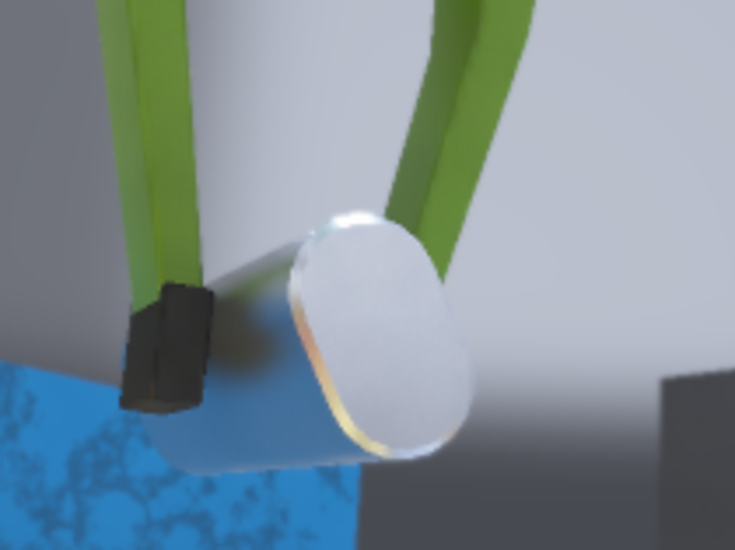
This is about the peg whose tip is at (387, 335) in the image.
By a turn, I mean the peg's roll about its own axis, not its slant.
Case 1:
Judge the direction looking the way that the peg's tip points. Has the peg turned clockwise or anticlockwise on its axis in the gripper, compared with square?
Clockwise
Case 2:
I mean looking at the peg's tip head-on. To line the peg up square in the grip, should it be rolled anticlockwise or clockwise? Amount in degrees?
31° clockwise
